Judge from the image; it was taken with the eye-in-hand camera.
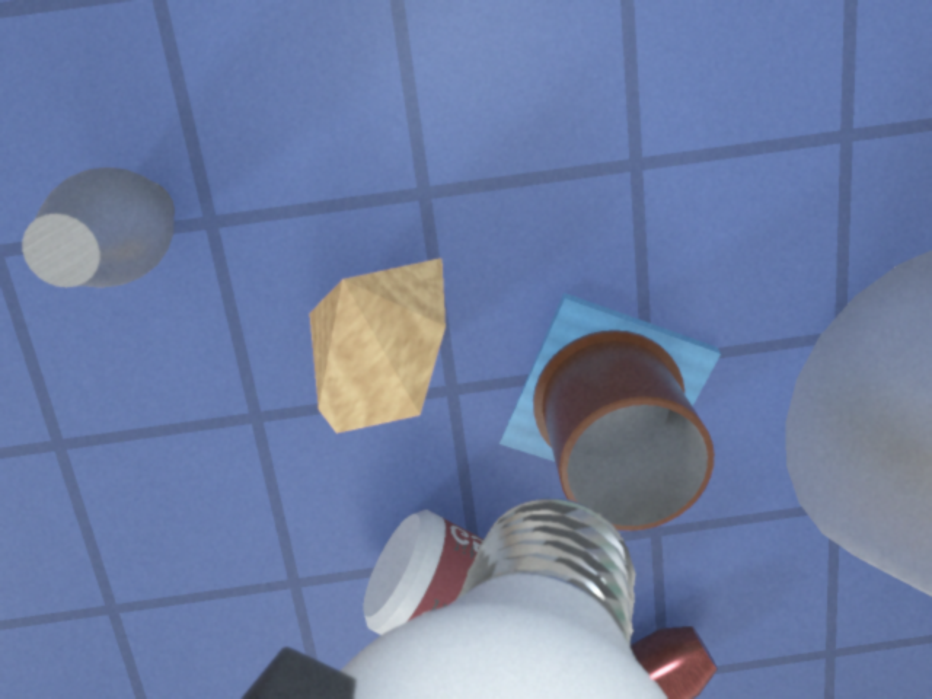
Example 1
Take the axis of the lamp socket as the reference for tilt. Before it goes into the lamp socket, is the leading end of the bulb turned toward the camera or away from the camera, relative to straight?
away
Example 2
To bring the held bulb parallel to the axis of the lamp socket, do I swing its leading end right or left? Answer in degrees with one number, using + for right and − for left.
-11
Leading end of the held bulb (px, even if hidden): (556, 565)
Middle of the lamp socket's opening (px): (637, 467)
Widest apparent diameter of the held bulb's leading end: 144 px
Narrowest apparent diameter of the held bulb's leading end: 124 px
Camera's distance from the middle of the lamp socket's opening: 15.8 cm
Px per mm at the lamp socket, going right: 5.3
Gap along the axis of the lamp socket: 22.6 mm
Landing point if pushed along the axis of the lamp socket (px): (540, 489)
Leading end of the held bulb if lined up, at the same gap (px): (669, 540)
